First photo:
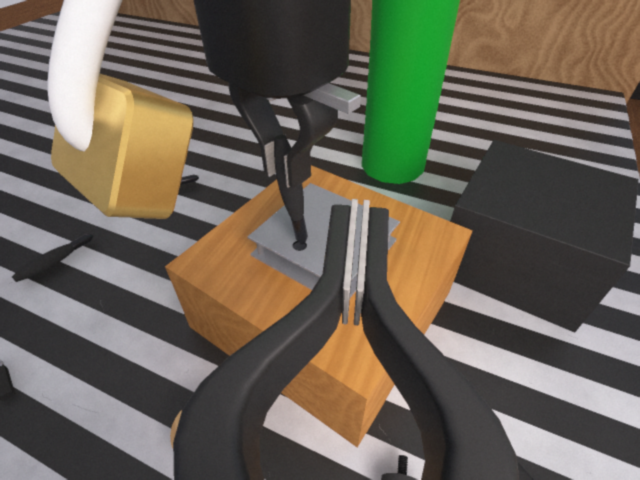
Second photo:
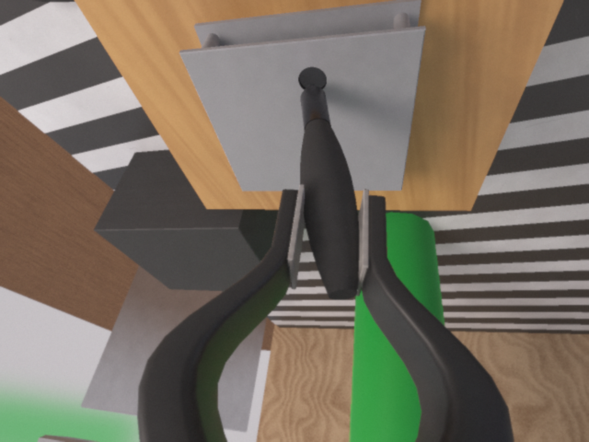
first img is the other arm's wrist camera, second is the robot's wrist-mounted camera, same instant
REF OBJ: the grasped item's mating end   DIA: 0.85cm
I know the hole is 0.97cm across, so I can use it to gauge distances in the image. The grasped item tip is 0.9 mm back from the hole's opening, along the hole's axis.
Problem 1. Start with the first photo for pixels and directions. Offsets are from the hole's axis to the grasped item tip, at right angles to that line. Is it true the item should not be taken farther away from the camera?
Yes

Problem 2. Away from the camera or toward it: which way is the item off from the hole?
away

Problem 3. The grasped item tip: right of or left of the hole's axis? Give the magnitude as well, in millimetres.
Right, 2.1 mm

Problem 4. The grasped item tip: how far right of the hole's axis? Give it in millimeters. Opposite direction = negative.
+2.1

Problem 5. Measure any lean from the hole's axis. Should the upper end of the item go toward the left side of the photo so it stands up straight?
No

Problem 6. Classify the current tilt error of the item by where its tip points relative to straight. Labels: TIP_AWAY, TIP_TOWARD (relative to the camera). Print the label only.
TIP_TOWARD
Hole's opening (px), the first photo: (299, 245)
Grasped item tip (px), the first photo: (302, 242)
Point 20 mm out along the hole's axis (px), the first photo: (298, 223)
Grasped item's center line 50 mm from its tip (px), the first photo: (288, 176)
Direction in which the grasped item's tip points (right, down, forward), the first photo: [0.15, 0.78, 0.61]
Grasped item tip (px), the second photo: (311, 89)
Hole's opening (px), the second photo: (312, 80)
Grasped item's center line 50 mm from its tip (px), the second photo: (329, 206)
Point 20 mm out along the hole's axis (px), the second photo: (306, 119)
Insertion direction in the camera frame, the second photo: [0.13, -0.83, 0.54]
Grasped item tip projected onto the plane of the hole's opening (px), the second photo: (311, 87)
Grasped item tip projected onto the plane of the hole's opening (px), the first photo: (302, 243)

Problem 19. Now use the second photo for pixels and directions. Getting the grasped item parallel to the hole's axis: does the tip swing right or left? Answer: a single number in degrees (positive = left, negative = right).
-11

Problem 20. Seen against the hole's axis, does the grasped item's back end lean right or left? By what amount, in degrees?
Right, 11 degrees
